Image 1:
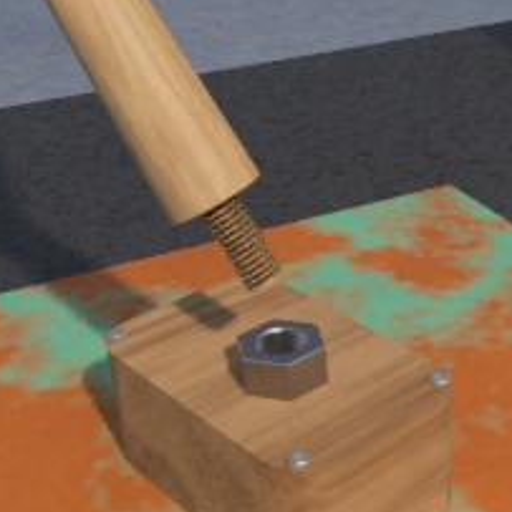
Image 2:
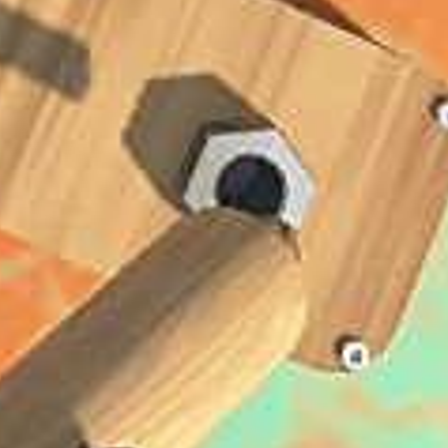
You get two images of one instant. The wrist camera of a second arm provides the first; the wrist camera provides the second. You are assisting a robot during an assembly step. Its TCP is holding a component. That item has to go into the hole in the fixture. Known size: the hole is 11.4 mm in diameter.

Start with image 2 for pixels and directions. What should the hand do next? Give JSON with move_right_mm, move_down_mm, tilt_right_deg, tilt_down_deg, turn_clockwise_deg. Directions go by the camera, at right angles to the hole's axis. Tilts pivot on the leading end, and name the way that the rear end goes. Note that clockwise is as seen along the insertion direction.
{"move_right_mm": 0.2, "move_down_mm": -4.1, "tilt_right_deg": 29, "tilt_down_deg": -1, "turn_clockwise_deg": 0}

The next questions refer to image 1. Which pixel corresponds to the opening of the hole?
(280, 340)

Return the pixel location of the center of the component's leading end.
(265, 281)

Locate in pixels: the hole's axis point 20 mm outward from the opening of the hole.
(274, 267)

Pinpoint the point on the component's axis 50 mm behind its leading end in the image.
(151, 91)

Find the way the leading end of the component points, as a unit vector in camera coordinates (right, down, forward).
[0.48, 0.84, 0.24]

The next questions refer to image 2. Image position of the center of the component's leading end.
(273, 247)

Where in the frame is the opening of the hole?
(251, 192)

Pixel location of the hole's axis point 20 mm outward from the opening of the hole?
(276, 223)

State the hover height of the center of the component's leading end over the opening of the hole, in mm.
18.2 mm

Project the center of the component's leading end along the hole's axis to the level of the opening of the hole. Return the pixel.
(250, 217)

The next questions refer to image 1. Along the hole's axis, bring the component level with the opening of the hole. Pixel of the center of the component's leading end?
(272, 348)

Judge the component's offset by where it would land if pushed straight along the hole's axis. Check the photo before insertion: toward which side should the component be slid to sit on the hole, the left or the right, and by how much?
The right, 2.3 mm
